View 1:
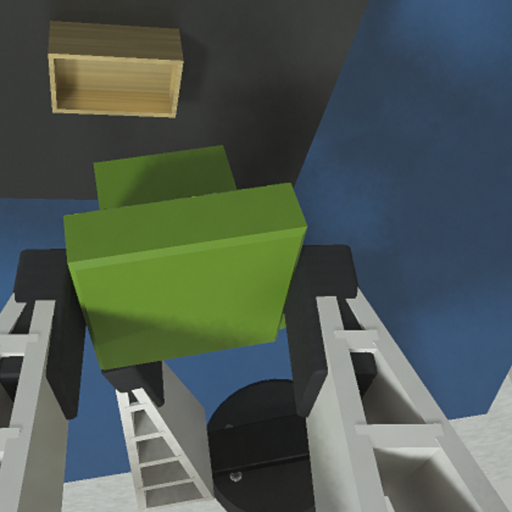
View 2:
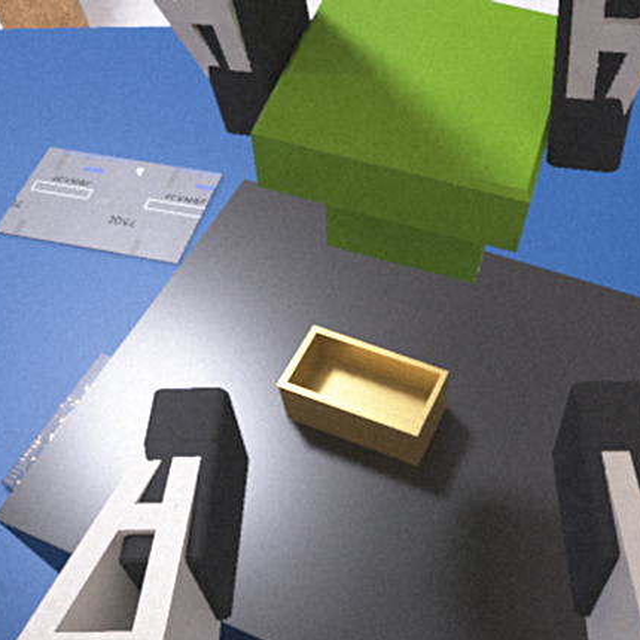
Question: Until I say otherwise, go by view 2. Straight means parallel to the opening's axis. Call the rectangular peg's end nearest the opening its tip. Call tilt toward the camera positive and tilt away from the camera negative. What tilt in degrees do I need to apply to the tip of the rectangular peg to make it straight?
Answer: +3°
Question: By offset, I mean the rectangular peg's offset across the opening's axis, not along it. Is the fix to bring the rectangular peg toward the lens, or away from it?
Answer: Toward the lens, 3.0 mm.
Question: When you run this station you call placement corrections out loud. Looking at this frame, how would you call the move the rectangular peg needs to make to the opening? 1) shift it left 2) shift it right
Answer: 1
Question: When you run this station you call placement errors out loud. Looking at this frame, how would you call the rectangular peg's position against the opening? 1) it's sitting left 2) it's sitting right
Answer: 2
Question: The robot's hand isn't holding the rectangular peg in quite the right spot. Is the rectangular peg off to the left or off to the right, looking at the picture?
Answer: It's off to the right.
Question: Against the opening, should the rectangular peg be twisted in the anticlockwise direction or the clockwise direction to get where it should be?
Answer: clockwise
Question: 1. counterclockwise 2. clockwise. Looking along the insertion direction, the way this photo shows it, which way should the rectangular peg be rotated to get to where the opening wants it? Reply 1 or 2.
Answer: 2
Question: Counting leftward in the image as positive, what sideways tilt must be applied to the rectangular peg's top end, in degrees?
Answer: 5°
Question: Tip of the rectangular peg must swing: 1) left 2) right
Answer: 2
